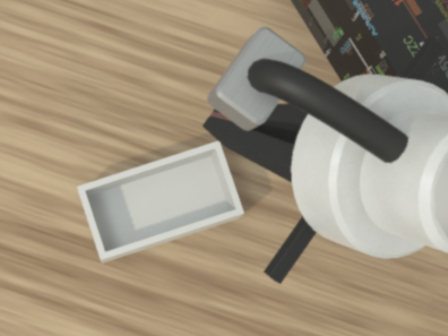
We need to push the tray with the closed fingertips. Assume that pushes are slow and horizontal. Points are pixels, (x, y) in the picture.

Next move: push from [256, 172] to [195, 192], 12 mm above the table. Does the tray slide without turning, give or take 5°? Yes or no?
Yes
